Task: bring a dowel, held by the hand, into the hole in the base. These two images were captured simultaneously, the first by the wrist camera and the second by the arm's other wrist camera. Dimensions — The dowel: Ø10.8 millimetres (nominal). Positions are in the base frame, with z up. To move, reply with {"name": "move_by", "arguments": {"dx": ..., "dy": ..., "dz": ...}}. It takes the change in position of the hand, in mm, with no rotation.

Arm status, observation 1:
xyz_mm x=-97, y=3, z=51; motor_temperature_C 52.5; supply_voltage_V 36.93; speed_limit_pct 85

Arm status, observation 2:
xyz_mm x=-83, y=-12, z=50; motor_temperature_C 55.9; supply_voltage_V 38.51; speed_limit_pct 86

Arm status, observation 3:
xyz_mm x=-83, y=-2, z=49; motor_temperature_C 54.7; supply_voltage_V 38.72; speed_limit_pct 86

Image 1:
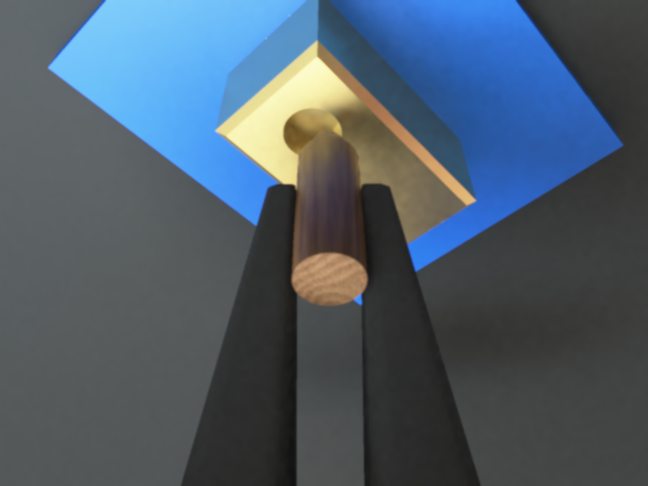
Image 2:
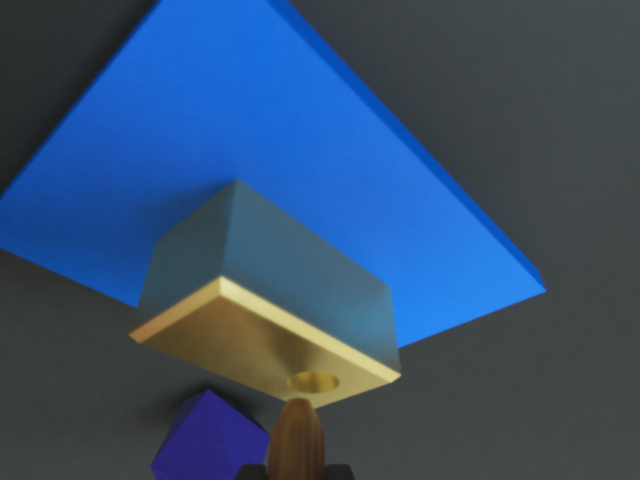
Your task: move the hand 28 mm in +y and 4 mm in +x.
{"name": "move_by", "arguments": {"dx": 4, "dy": 28, "dz": 0}}
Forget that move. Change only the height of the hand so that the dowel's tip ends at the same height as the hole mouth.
{"name": "move_by", "arguments": {"dx": 0, "dy": 0, "dz": -4}}
